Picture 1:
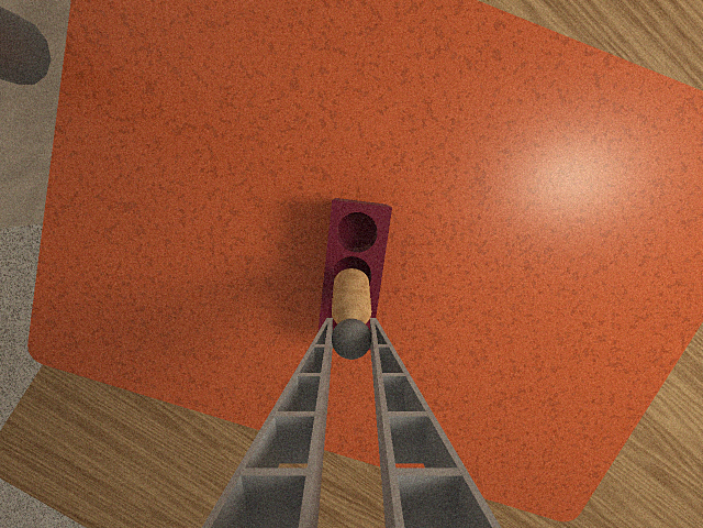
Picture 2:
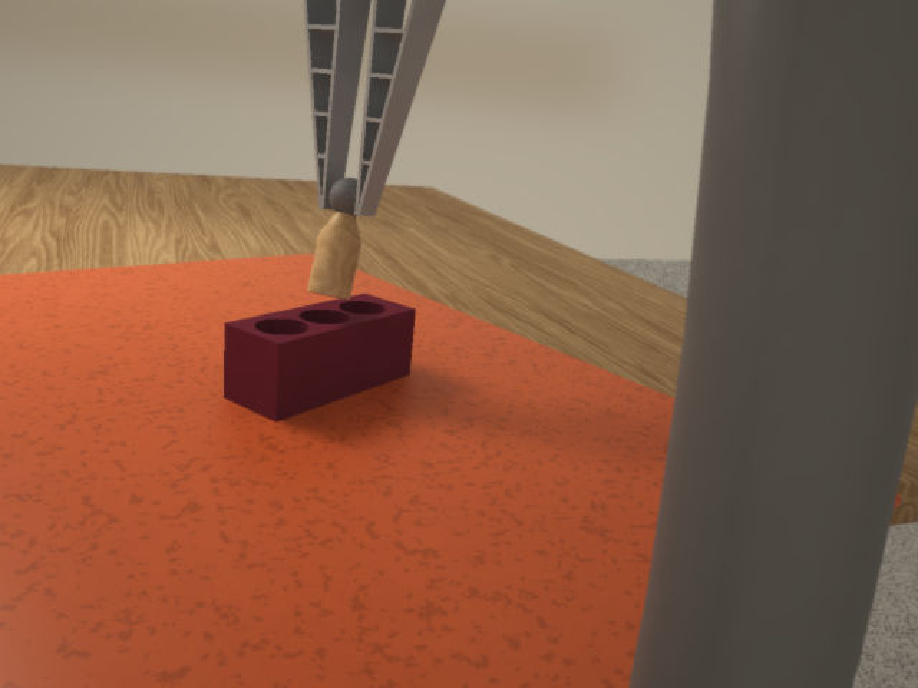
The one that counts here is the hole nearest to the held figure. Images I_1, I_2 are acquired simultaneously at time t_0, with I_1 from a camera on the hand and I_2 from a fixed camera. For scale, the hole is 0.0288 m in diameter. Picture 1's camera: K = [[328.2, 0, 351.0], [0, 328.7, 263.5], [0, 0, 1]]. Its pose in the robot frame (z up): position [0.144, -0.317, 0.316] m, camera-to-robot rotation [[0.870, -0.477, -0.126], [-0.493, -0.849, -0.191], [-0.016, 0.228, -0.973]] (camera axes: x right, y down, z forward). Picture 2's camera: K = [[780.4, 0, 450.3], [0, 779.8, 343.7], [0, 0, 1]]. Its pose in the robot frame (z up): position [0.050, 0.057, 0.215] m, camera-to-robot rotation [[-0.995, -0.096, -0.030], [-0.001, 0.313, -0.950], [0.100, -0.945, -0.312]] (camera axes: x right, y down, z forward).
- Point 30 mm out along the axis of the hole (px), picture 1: (351, 287)
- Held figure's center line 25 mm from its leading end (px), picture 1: (351, 304)
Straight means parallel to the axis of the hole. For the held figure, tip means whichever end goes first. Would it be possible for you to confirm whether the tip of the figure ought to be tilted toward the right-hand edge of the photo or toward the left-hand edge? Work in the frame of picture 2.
It ought to be tilted toward the right-hand edge.
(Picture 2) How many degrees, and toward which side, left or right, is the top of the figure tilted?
8.8 degrees, right
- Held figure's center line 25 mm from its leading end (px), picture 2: (337, 252)
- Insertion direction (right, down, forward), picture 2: [-0.10, 0.94, 0.31]
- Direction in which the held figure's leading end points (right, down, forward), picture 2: [-0.22, 0.97, 0.06]
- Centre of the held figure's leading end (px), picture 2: (328, 295)
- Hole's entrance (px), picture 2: (324, 316)
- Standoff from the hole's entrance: 12.0 mm
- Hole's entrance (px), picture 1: (351, 275)
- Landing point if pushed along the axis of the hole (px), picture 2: (327, 315)
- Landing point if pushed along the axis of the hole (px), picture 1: (351, 278)
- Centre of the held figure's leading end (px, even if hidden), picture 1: (351, 283)
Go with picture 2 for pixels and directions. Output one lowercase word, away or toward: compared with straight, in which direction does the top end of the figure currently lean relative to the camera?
away
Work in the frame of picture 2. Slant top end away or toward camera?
toward
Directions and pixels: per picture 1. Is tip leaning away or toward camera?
toward
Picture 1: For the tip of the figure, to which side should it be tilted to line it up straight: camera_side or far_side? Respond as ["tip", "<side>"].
["tip", "far_side"]
